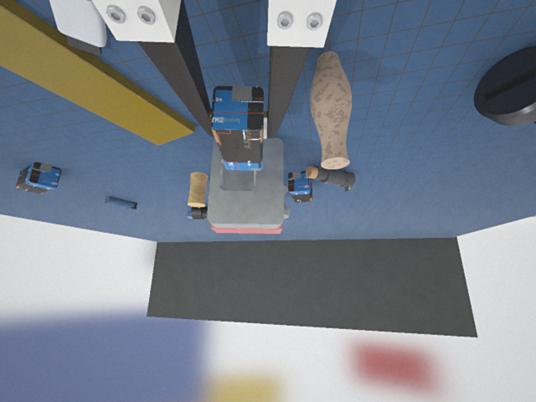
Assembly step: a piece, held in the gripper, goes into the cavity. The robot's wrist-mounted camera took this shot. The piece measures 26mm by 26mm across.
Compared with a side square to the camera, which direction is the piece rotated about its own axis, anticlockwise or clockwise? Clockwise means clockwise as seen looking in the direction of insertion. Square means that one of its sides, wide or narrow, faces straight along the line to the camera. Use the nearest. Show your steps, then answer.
Across its leading end, its midline runs from [226, 152] to [263, 153]
Square to the camera, that would run from [226, 155] to [262, 150]
So it's rolled about 10° clockwise
=> clockwise

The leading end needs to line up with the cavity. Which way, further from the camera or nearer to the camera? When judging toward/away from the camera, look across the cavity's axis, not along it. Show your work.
Leading end at [244, 153], cavity at [238, 173]
Gap along the axis ≈ 38.3 mm
Pushed straight in, it lands at [247, 174]
Its miss has a component of 2.2 px nearer to the camera
Scale that way ≈ 1.09 px/mm
Offset = 2.2 / 1.09 = 2.0 mm
=> further

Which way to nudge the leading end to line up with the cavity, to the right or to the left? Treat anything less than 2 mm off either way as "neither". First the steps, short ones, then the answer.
Leading end at [244, 153], cavity at [238, 173]
Gap along the axis ≈ 38.3 mm
Pushed straight in, it lands at [247, 174]
Its miss has a component of 9.3 px to the right
Scale that way ≈ 1.17 px/mm
Offset = 9.3 / 1.17 = 7.9 mm
=> left

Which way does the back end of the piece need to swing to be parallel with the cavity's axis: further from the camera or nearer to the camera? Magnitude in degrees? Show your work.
Leading end at [244, 153]
30 mm back along its center line: [240, 128]
If it were straight, that would be at [241, 128]
The difference has a component of 0.2 px further from the camera
At about 1.51 px/mm, that's 0.2 / 1.51 = 0.1 mm
Its back end leans asin(0.1 / 30) = 0° that way
=> 0°

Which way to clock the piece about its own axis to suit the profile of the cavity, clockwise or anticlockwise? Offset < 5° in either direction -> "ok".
ok

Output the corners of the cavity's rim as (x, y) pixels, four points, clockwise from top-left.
[223, 159], [254, 159], [253, 188], [221, 188]

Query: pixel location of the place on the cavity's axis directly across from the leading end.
[232, 152]
